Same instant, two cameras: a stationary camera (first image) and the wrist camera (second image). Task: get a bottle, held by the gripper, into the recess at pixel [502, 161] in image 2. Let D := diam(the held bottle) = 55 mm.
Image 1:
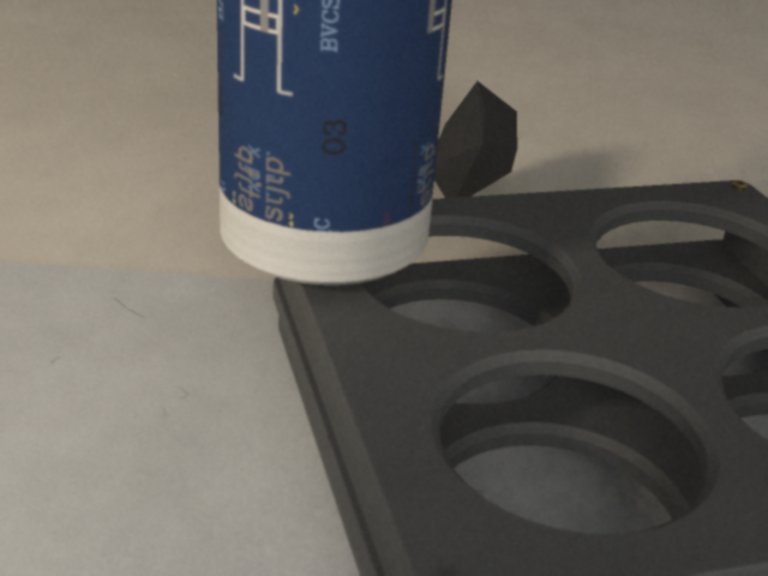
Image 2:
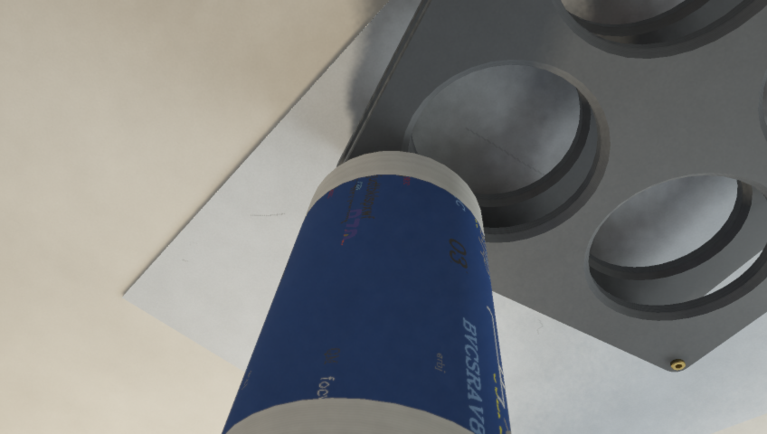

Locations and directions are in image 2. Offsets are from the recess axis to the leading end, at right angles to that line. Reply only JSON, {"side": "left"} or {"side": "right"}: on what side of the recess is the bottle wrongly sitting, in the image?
{"side": "left"}
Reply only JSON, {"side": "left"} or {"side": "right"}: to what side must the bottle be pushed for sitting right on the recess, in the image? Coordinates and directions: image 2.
{"side": "right"}
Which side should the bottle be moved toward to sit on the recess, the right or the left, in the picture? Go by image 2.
right
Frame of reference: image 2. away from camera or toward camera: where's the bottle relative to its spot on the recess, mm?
away from camera, 19.5 mm
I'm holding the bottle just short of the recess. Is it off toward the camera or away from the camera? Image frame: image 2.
It's off away from the camera.
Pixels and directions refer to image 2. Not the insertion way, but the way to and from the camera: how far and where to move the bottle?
19.5 mm closer to the camera
